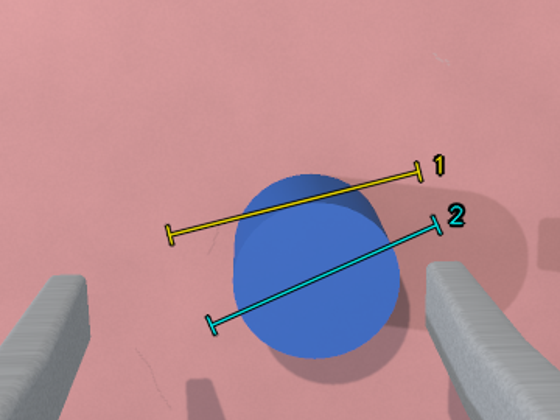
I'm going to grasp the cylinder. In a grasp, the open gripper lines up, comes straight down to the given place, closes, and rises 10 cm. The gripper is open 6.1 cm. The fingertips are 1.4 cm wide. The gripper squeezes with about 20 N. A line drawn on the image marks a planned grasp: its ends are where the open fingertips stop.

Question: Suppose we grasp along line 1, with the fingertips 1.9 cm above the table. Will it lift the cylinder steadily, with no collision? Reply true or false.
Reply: false
